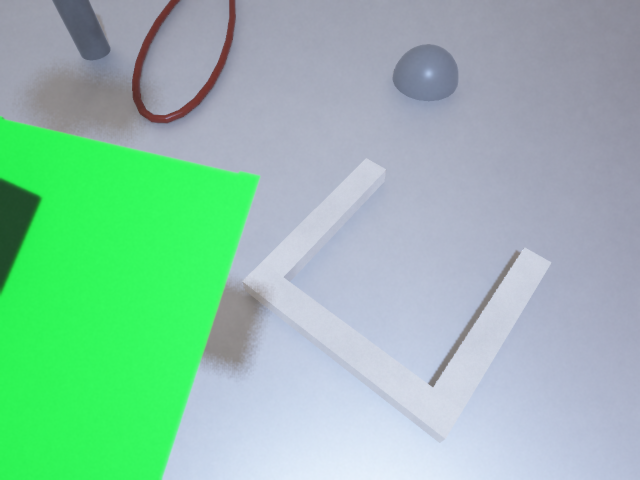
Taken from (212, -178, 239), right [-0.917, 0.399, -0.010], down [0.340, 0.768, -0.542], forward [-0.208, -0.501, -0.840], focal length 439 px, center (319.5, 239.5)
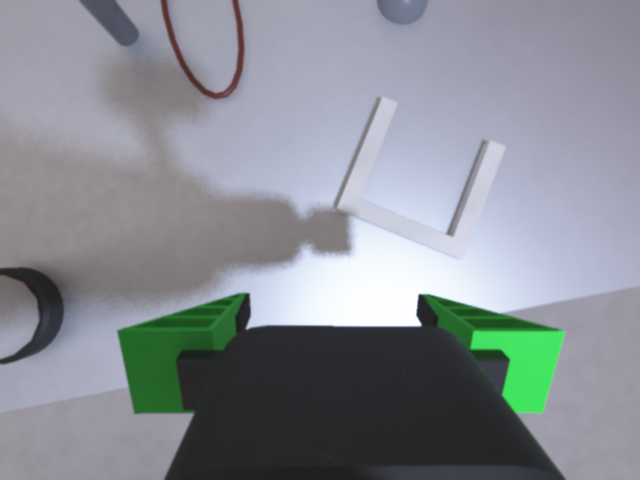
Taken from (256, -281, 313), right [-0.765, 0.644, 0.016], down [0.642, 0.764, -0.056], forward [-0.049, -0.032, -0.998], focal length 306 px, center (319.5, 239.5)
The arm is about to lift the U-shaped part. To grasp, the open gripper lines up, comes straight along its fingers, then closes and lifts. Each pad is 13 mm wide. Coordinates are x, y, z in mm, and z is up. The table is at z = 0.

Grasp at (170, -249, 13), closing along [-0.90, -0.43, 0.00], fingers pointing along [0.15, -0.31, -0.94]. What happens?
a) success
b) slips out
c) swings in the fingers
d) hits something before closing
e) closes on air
a
